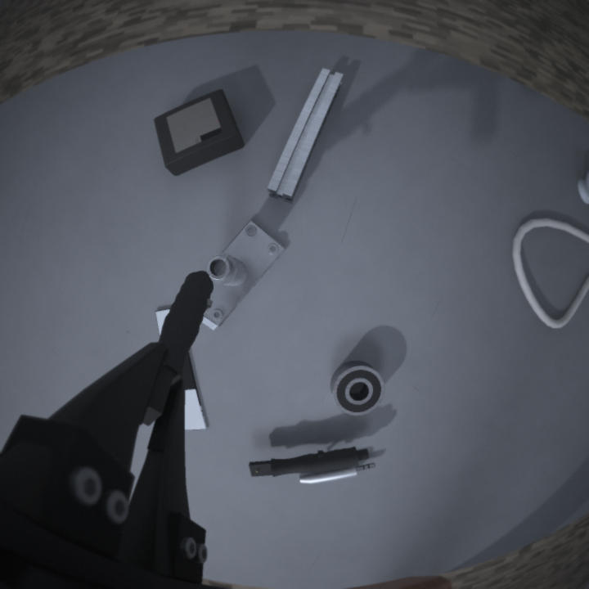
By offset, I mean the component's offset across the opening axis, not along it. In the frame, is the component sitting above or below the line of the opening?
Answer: Below
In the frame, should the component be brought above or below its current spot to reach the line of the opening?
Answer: Above
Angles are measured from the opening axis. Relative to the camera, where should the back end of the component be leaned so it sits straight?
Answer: Away from the camera
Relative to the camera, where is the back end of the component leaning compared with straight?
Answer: Toward the camera
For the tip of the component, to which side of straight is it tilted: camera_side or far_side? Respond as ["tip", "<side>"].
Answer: ["tip", "far_side"]
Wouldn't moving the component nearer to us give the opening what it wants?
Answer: Yes
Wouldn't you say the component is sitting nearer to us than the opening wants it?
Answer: No
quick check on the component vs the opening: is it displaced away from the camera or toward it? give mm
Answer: away from the camera, 3.7 mm
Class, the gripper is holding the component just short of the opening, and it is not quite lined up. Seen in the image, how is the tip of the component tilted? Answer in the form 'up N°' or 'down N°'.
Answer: up 29°
